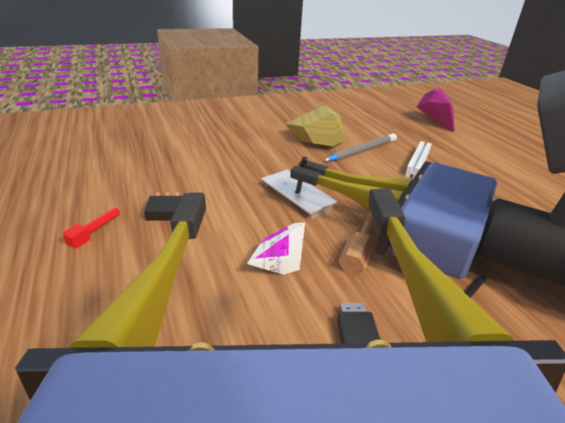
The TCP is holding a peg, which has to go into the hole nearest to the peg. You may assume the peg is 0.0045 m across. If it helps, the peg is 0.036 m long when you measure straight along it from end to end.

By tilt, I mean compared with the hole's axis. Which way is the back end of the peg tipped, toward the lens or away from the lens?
Toward the lens
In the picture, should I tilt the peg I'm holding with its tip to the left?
No
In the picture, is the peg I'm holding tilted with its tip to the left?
Yes
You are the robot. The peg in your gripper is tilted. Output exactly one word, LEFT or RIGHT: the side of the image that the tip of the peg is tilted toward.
LEFT
